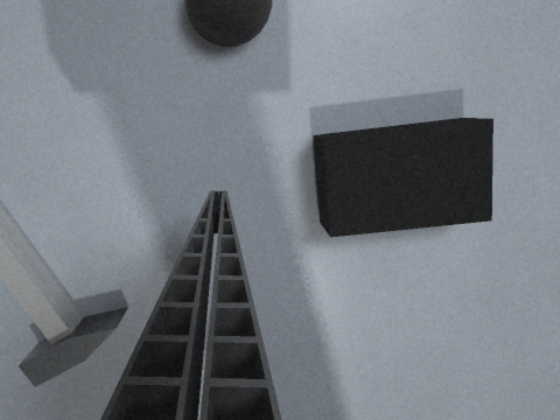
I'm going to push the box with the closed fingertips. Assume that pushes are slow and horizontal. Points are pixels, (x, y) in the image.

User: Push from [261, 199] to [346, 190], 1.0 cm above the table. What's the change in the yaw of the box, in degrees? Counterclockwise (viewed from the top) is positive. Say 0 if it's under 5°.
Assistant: 0
